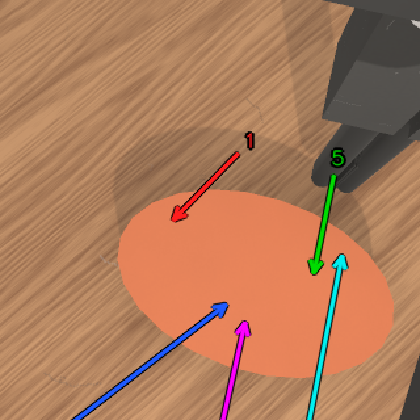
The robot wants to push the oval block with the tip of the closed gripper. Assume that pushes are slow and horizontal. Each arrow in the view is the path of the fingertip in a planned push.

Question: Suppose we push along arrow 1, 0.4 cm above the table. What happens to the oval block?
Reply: It slides, and turns counterclockwise by about 20° (seen from above).
